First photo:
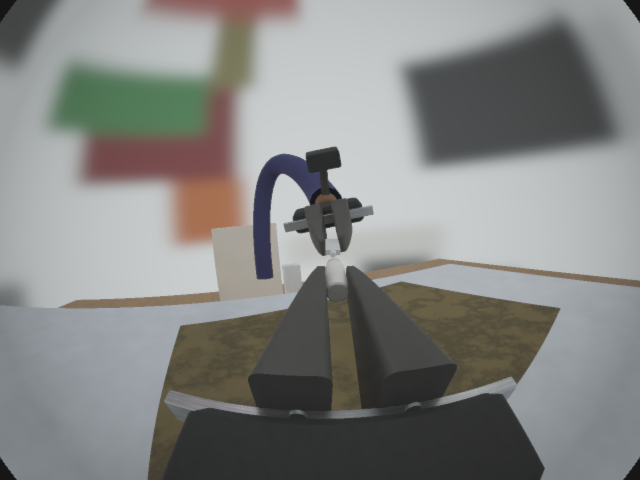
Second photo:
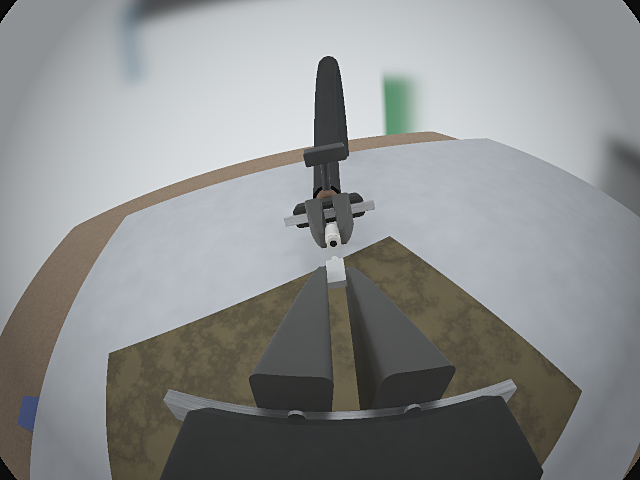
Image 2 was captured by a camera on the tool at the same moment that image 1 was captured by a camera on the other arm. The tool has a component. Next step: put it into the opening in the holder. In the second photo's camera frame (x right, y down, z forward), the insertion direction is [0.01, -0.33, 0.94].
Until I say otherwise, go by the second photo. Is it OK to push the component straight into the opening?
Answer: Not yet. Move the component 0.6 mm to the right and 2.9 mm nearer to the camera. Then guide it straight in.
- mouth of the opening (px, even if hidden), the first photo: x=334, y=264
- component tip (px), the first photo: x=333, y=255
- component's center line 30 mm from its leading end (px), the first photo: x=332, y=244
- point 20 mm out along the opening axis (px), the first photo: x=332, y=254
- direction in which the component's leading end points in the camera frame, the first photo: [-0.01, 0.30, -0.96]
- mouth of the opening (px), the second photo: x=333, y=243
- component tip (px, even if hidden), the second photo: x=334, y=258
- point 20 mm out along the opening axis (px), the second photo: x=334, y=252
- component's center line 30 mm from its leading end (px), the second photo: x=336, y=277
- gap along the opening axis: 26.1 mm
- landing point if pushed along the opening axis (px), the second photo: x=333, y=246
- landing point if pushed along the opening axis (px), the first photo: x=335, y=268
